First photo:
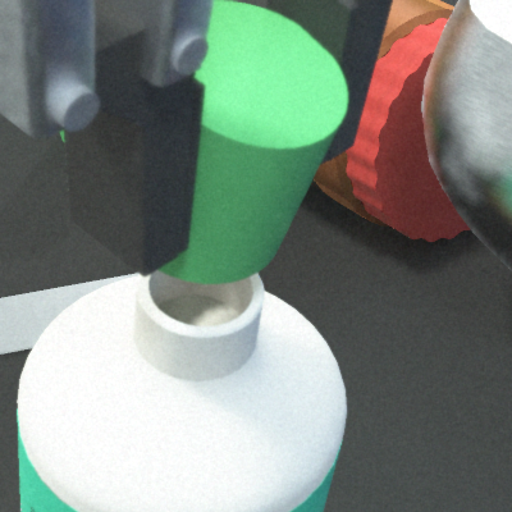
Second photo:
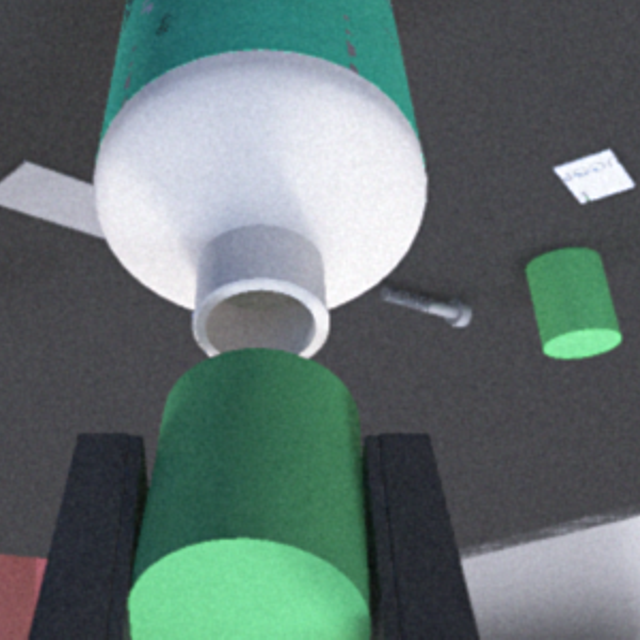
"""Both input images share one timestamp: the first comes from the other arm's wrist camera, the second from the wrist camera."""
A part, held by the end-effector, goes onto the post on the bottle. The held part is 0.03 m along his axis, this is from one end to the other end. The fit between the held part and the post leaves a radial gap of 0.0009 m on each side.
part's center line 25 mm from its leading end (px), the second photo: [250, 588]
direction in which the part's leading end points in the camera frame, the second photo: [0.05, -0.46, 0.89]
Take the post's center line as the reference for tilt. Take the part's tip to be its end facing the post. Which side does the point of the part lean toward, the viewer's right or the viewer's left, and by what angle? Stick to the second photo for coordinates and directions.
The viewer's right, 3°
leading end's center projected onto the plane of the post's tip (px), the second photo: [260, 340]
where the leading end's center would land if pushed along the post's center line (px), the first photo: [189, 278]
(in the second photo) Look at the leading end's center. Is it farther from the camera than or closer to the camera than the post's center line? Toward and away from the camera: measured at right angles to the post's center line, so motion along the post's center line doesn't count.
farther
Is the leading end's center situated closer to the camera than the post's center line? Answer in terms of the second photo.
no
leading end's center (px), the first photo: [196, 213]
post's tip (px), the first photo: [201, 287]
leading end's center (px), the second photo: [261, 424]
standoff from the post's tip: 14 mm
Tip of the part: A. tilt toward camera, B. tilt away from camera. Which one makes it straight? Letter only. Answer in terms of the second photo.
A
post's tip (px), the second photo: [260, 328]
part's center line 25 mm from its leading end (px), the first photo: [243, 96]
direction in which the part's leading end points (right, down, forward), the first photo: [-0.44, 0.56, 0.70]
